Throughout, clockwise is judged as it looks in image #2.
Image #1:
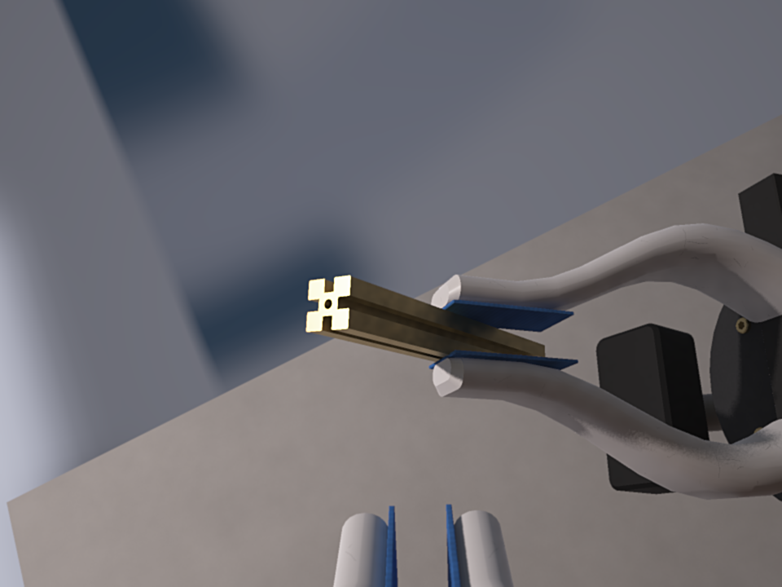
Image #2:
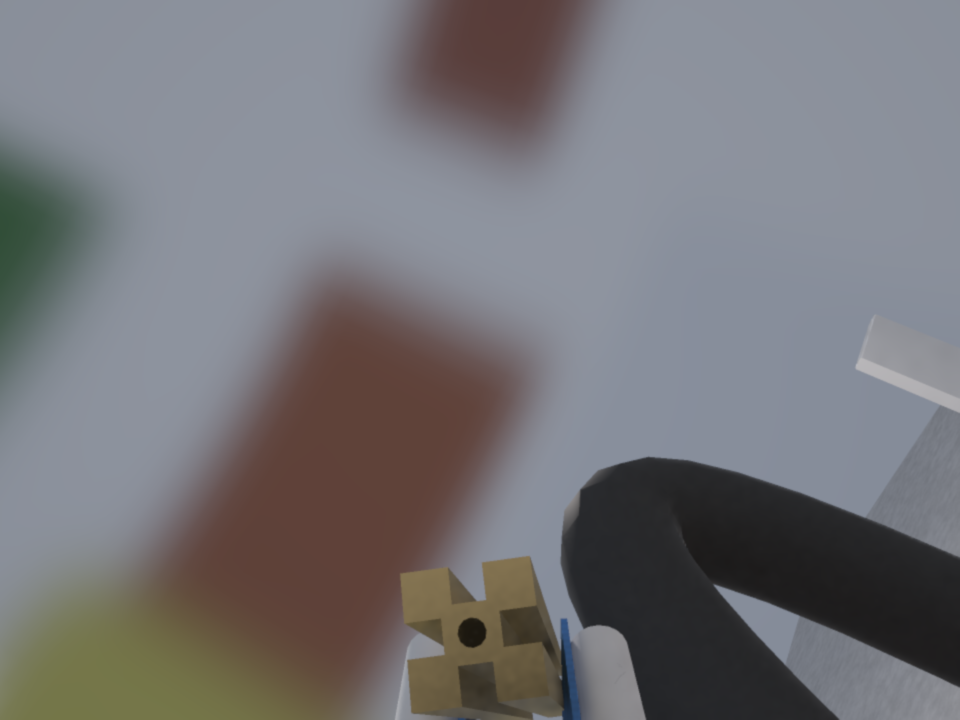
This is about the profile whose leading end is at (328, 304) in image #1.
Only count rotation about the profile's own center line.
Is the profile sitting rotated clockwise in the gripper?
no
